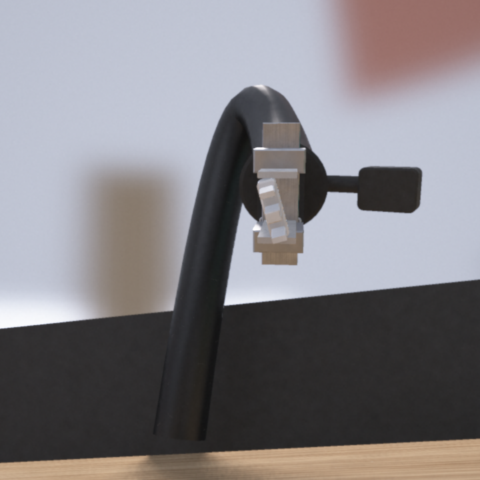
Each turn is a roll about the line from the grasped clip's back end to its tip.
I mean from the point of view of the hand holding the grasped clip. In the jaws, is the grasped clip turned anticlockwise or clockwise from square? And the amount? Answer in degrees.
Clockwise, 15°
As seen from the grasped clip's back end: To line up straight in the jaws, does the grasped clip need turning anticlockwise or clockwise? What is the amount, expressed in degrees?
Anticlockwise, 15°
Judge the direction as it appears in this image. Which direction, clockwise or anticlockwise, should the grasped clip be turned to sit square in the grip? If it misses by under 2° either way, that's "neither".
Clockwise
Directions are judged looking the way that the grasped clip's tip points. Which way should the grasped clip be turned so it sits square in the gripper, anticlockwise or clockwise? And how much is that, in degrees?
Anticlockwise, 15°
